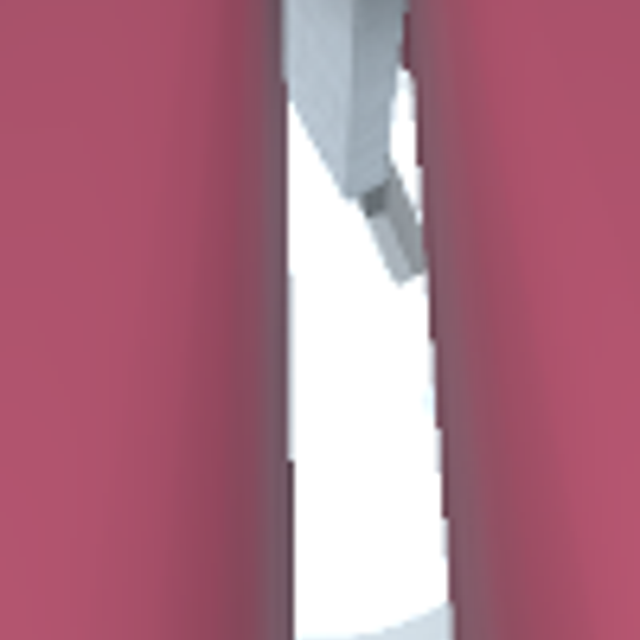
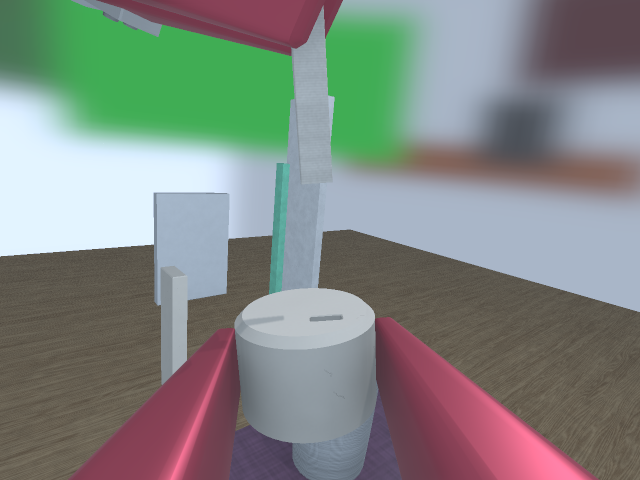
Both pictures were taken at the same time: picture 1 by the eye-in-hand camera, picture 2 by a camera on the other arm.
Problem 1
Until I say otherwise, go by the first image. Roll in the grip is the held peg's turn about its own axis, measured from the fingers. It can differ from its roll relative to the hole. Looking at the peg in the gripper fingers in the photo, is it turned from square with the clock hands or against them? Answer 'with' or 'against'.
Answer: against
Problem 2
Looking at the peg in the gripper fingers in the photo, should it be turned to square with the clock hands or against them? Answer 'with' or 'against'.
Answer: with
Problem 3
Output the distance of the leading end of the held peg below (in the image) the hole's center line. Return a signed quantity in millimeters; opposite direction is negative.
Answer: +2.5
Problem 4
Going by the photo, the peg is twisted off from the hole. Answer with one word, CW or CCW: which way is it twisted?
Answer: CCW
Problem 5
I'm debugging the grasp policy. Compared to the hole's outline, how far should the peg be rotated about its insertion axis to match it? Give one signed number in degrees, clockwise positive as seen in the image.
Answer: 5°
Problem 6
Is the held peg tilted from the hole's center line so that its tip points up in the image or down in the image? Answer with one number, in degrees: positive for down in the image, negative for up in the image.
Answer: 0
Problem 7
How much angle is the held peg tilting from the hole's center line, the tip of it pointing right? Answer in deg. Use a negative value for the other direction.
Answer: -1
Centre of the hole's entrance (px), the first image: (392,216)
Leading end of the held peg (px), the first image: (333,128)
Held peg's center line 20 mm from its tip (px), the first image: (336,32)
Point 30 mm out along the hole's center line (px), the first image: (400,104)
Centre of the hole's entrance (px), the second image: (325,317)
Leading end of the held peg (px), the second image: (316,183)
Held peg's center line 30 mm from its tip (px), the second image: (308,55)
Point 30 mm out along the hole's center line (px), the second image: (320,202)
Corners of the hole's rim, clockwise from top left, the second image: (309,316), (341,314), (342,319), (309,321)
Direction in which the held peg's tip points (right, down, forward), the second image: [0.06, 0.98, 0.20]
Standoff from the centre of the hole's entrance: 34.4 mm
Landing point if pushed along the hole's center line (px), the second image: (322,311)
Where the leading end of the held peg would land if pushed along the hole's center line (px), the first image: (335,254)
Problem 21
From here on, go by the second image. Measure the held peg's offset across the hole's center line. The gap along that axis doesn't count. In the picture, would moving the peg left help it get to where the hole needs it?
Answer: No
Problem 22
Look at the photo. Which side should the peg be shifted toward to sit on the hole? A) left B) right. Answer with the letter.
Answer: B
